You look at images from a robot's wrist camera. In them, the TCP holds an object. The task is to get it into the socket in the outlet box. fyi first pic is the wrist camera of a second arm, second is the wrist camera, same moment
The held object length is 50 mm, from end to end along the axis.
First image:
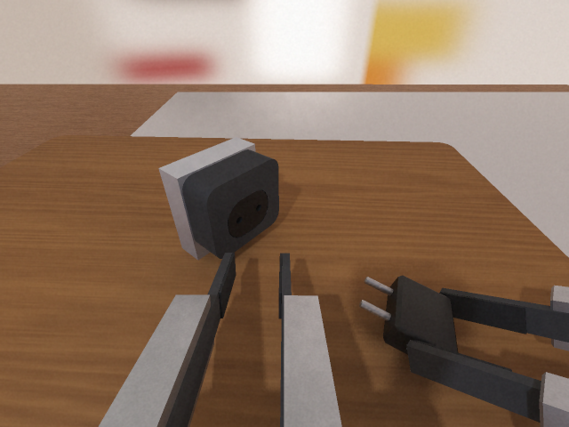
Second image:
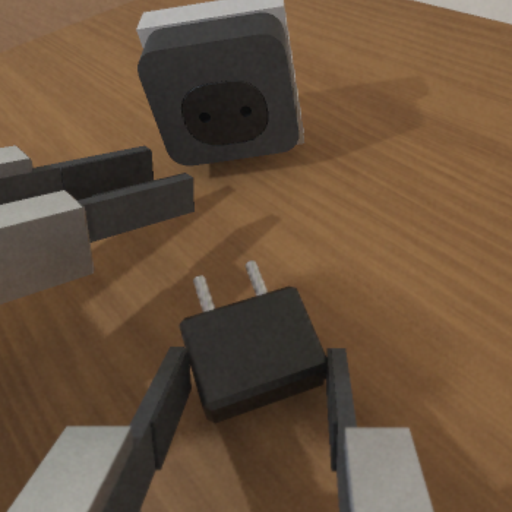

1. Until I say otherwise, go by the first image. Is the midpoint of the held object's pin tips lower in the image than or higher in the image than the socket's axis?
lower

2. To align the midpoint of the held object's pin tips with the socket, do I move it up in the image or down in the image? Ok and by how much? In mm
6.9 mm up

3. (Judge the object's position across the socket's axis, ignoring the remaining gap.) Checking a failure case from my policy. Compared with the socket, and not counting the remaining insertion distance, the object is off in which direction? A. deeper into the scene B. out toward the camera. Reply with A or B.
A

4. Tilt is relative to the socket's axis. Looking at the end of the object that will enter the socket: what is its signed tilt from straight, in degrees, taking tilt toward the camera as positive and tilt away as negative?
21.8°

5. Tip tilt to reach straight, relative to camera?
21.8° away from the camera.

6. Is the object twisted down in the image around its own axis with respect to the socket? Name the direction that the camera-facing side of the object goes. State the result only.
no

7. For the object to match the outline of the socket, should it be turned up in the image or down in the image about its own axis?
down

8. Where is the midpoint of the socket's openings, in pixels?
(249, 213)

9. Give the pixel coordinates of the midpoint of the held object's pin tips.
(362, 290)

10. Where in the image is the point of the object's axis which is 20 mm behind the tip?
(396, 307)

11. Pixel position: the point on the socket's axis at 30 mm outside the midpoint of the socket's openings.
(282, 231)

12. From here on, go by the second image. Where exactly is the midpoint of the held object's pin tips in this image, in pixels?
(224, 270)

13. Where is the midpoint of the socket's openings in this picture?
(225, 114)

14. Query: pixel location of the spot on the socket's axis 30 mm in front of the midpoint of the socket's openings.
(221, 150)

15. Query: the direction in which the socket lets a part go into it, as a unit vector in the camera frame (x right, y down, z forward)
[-0.06, -0.71, 0.70]

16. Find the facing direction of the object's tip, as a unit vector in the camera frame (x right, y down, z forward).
[-0.36, -0.80, 0.48]

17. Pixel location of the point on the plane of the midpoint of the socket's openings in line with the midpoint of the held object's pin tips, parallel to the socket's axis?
(234, 137)

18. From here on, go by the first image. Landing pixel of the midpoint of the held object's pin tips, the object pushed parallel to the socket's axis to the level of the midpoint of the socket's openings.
(251, 226)
